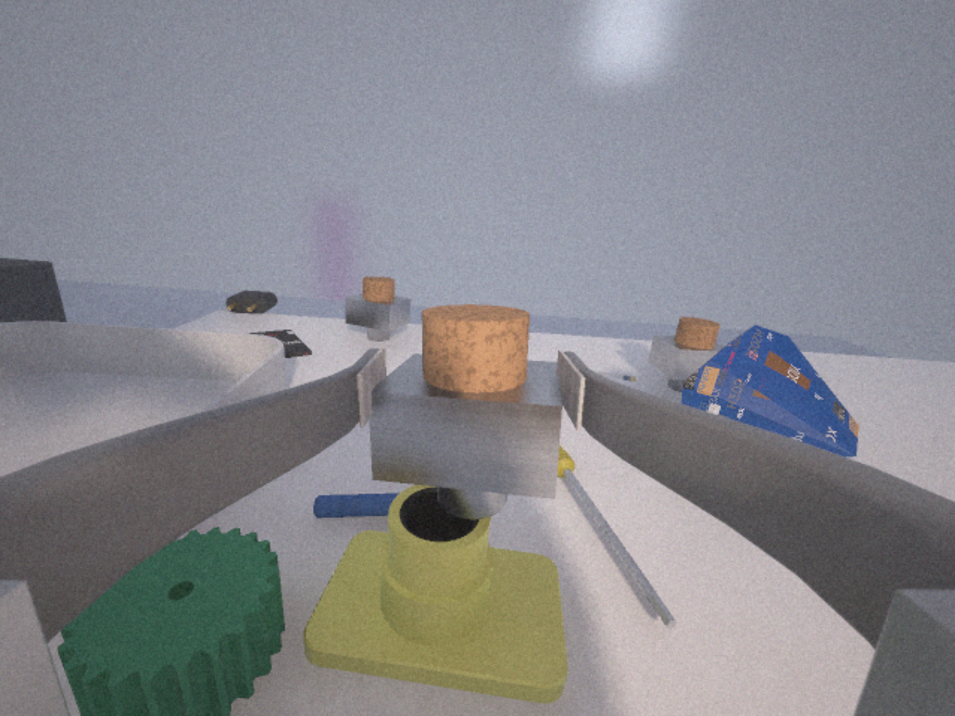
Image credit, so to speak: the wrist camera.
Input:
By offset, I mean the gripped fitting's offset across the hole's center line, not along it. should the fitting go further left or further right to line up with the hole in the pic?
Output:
further left

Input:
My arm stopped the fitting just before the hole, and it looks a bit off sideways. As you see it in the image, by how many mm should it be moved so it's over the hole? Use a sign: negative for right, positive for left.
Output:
+8.9 mm

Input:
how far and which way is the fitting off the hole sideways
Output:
8.9 mm right

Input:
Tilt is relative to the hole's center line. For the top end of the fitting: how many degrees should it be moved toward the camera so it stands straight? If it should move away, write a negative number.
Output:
+4°

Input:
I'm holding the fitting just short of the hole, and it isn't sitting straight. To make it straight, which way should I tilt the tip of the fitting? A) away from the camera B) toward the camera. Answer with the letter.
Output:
A

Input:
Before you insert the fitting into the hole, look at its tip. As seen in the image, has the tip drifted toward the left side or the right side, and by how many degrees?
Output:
The right side, 4 degrees

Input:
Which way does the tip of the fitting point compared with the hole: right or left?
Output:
Right

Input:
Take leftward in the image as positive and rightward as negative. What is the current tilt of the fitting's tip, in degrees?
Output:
-4°

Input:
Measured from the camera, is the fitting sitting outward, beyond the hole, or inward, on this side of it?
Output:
Outward

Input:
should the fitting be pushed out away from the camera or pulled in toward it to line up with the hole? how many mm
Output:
pulled in toward the camera, 4.0 mm
